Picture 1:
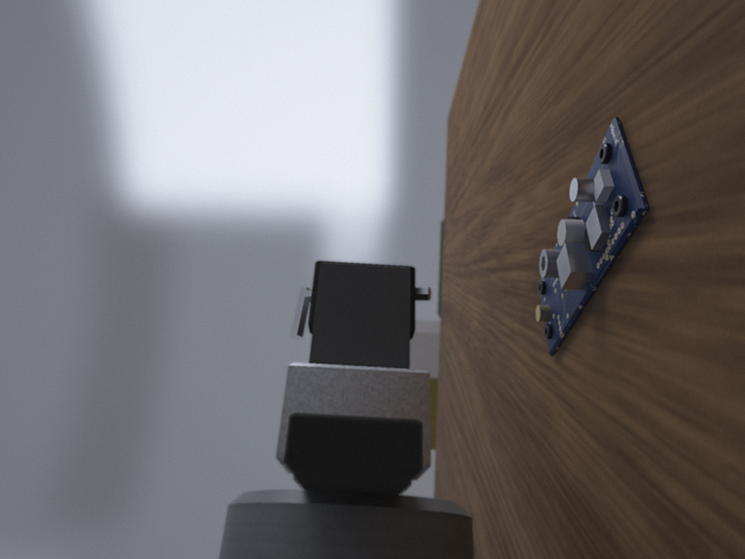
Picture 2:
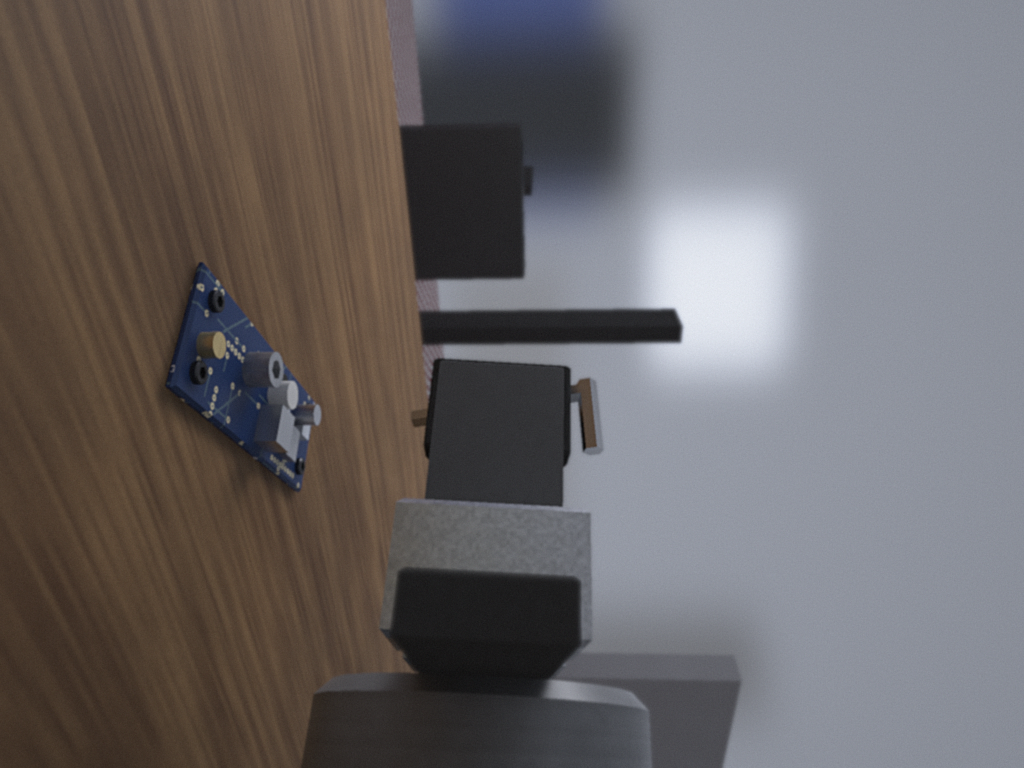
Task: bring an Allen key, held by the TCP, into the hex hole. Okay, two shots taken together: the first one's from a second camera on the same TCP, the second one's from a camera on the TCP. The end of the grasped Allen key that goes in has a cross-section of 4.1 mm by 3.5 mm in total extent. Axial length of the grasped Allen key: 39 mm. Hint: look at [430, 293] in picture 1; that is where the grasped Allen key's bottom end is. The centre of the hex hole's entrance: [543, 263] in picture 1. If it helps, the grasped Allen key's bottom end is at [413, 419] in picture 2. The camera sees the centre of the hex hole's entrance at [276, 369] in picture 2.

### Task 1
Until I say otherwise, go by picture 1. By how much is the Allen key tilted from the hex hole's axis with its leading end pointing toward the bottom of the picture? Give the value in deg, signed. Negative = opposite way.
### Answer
-4
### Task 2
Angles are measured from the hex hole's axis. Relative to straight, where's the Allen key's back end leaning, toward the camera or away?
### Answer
It's leaning away from the camera.
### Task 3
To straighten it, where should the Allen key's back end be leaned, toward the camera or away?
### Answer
It should be leaned toward the camera.
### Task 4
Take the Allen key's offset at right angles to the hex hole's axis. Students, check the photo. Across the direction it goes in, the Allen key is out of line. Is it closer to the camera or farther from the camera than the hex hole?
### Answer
Closer
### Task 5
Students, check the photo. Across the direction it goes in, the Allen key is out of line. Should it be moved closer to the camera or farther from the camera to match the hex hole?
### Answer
Farther
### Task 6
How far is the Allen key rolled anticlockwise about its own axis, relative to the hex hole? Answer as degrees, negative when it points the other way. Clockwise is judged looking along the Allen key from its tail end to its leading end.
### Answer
-4
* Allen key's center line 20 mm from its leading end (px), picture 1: [360, 295]
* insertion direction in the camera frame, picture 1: [1.00, 0.03, -0.07]
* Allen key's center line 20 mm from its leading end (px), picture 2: [504, 404]
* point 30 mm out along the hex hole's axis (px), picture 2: [411, 368]
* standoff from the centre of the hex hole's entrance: 31.4 mm
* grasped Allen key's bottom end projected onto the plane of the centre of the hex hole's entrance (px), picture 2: [268, 419]
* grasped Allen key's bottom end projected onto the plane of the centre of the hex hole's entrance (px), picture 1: [549, 298]
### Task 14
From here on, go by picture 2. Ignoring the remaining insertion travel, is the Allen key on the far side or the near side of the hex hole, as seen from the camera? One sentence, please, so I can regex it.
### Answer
It is on the near side.
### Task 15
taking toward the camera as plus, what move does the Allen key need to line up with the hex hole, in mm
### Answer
-4.4 mm
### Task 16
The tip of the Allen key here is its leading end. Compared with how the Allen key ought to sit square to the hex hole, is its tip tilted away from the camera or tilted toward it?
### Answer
Away from the camera
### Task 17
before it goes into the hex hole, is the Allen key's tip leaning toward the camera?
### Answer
no
